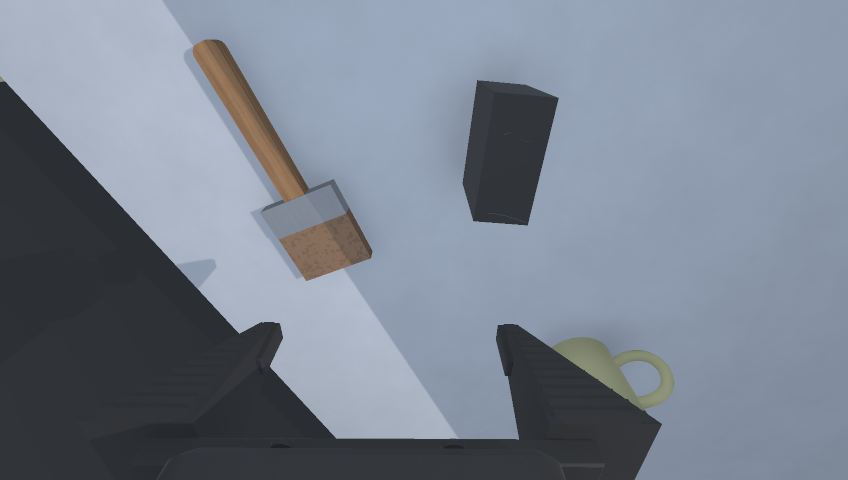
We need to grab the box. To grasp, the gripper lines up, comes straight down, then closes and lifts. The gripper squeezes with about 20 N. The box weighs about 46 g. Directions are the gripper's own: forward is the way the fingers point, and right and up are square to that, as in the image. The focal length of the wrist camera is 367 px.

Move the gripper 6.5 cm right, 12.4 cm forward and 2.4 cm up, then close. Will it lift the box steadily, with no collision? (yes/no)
yes

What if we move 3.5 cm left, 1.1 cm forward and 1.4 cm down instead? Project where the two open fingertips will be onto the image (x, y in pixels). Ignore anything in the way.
(205, 338) and (396, 340)

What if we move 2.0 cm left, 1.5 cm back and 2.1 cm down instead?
(214, 411) and (436, 412)
